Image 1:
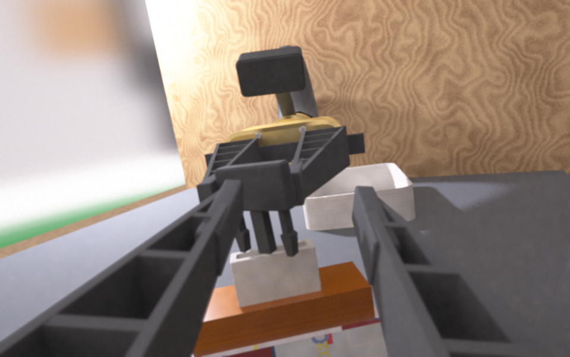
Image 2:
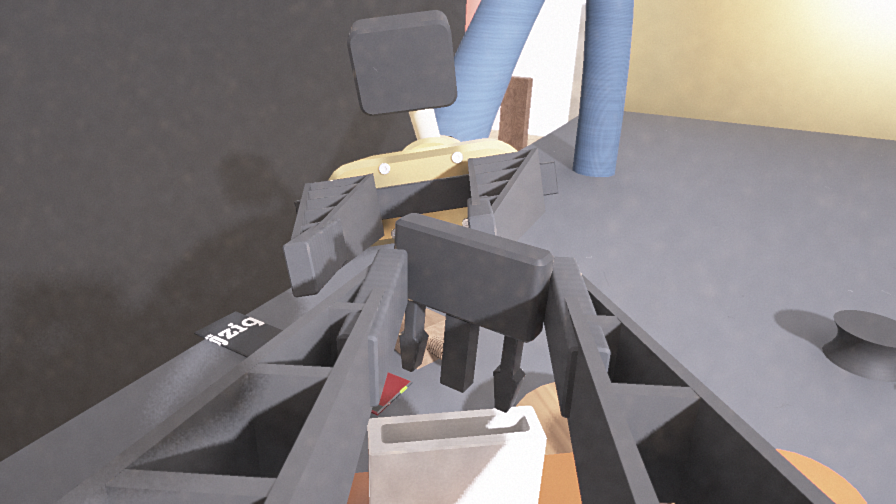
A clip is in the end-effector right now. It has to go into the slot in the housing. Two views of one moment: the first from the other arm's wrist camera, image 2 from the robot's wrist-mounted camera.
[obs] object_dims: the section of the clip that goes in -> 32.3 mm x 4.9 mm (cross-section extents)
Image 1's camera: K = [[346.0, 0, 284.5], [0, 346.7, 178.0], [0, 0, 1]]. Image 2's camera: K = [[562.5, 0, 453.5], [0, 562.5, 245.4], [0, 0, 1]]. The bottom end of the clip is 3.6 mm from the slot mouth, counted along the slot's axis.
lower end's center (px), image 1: [268, 252]
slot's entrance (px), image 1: [271, 249]
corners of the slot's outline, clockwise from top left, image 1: [236, 254], [305, 240], [308, 245], [235, 259]
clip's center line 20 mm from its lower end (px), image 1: [258, 208]
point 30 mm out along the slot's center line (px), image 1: [260, 187]
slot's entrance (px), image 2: [456, 427]
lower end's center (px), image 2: [456, 384]
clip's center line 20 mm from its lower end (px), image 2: [463, 311]
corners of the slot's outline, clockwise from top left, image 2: [380, 424], [524, 413], [531, 431], [381, 444]
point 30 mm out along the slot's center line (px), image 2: [462, 311]
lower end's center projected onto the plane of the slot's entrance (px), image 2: [455, 396]
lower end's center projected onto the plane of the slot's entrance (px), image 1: [269, 259]
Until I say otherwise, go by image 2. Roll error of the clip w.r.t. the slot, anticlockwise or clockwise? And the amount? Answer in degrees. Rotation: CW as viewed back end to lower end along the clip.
40 degrees clockwise
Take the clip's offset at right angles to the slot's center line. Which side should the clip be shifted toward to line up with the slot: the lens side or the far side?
the lens side
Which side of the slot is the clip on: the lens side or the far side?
the far side
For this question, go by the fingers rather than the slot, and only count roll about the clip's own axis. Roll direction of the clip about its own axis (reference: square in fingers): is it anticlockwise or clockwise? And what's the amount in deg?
27 degrees clockwise
